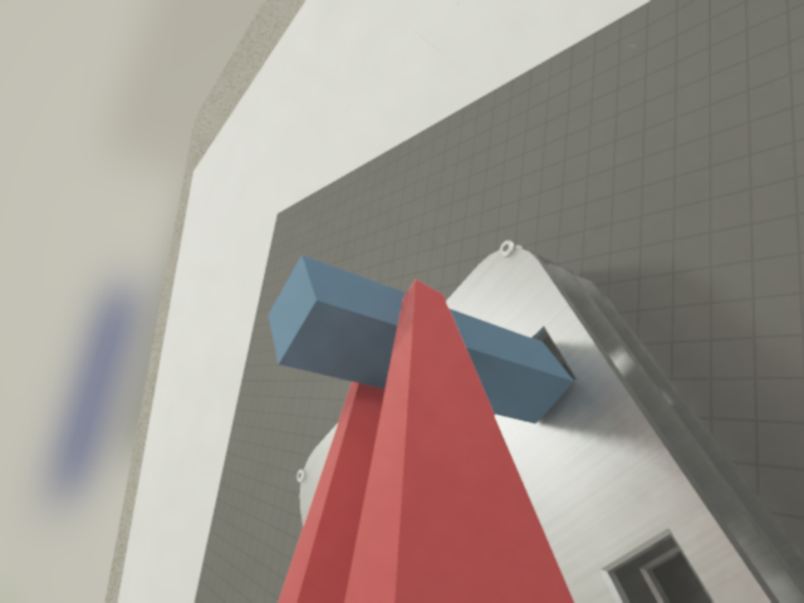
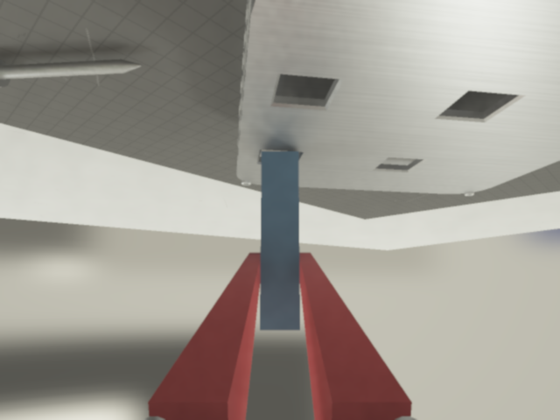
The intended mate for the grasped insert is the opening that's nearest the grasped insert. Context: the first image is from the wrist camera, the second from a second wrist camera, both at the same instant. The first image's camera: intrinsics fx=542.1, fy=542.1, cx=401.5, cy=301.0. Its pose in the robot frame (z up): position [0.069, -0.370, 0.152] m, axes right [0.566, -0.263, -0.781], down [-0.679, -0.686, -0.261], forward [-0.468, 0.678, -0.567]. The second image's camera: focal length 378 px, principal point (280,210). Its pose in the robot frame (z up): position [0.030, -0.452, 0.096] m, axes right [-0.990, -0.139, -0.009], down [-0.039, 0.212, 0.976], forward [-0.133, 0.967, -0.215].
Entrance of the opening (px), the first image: (535,373)
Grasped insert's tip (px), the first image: (539,382)
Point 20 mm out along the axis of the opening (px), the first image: (482,358)
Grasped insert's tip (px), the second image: (280,157)
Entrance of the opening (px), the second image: (278,158)
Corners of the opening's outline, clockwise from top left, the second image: (261,150), (301,152), (294,165), (258,163)
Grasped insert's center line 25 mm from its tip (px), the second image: (280,213)
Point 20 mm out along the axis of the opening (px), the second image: (278,202)
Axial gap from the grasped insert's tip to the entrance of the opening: 0.5 mm
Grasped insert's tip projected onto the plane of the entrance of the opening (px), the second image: (280,155)
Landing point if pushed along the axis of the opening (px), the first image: (540,382)
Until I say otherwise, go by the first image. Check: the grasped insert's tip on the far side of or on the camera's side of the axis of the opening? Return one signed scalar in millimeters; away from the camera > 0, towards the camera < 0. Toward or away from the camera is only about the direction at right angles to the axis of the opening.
-2.4
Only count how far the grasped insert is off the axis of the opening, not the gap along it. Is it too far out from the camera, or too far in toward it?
Too far in toward the camera, 2.4 mm.
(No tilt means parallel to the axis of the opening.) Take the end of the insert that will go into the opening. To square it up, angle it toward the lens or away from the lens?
Away from the lens
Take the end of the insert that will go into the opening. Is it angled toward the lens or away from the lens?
Toward the lens
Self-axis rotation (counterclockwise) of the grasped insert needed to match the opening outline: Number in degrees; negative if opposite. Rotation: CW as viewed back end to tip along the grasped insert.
-8.0
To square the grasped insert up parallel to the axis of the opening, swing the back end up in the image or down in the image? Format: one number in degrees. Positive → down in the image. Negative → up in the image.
+0.7
